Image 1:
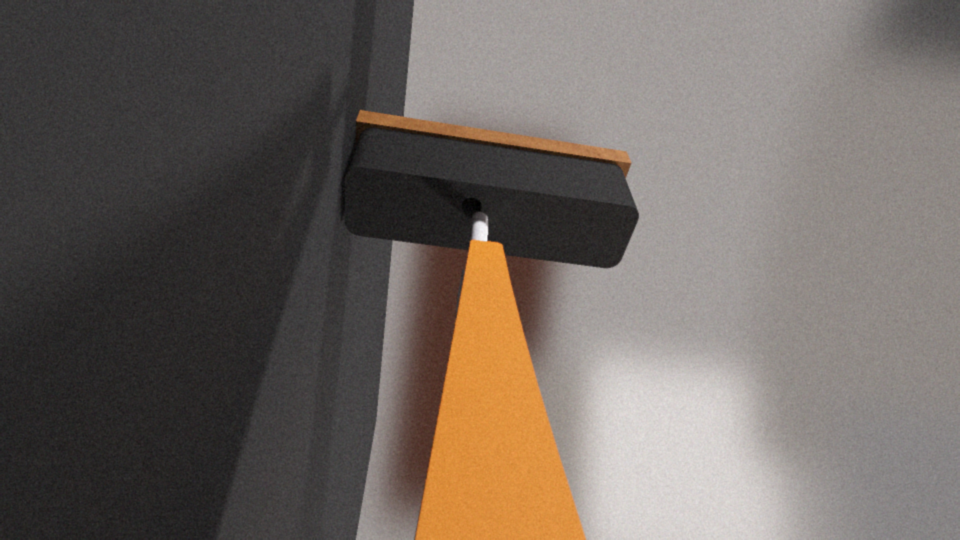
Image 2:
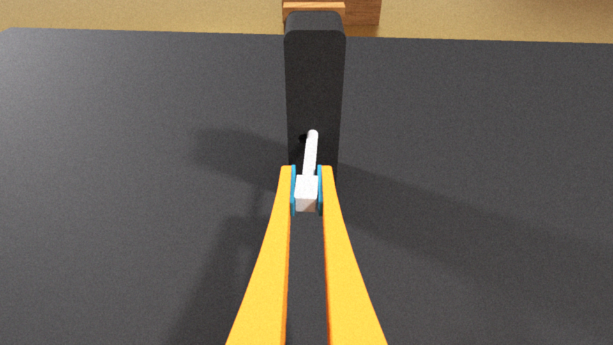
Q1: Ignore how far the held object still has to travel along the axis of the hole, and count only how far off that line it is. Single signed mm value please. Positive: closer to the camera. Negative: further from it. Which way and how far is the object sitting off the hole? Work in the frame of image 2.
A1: 3.6
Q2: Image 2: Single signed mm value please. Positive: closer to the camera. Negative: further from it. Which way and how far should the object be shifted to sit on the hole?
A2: -3.6
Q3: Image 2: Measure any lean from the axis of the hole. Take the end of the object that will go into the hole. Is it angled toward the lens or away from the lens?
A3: Toward the lens
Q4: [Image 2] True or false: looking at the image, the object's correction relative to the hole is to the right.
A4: False
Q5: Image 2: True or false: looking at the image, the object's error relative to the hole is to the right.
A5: True
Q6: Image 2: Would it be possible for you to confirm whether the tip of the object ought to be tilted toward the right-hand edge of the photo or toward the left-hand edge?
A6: It ought to be tilted toward the left-hand edge.
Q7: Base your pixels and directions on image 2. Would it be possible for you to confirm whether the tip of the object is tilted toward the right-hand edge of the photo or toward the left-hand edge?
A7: It is tilted toward the right-hand edge.
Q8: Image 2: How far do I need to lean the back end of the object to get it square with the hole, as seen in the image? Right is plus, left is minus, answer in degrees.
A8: 4.2°
